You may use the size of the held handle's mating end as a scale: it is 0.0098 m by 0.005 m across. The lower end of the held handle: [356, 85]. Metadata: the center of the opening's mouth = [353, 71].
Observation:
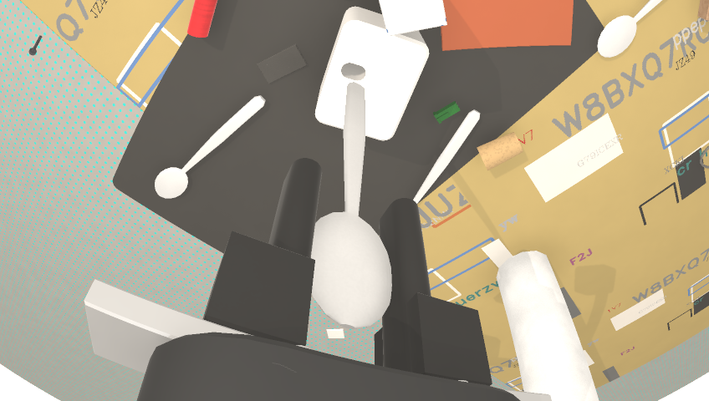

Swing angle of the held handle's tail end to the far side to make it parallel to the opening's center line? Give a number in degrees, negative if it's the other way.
-1

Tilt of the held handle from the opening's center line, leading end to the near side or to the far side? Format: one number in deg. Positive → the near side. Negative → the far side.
1

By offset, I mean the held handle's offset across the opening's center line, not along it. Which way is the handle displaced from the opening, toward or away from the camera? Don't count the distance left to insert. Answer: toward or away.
toward

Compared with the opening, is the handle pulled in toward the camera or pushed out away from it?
Pulled in

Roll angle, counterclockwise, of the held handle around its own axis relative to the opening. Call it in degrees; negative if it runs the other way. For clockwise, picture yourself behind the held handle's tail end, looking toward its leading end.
-8

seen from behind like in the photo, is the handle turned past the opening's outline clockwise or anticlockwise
clockwise

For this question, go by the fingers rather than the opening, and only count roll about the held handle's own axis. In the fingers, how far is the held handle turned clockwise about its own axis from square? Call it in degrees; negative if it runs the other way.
0

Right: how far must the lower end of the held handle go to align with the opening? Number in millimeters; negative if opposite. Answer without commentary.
-1.7

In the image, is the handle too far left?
No

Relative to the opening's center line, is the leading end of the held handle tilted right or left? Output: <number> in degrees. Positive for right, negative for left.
0

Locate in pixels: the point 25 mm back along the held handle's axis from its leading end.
[355, 106]

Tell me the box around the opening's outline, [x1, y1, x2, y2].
[341, 62, 365, 80]

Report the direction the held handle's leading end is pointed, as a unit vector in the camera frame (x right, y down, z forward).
[0.02, -0.64, 0.77]

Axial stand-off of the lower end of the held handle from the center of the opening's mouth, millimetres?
27.4 mm

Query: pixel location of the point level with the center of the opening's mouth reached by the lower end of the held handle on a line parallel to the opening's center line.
[356, 68]

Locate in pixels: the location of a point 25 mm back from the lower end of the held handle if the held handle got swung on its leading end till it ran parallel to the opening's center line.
[355, 105]
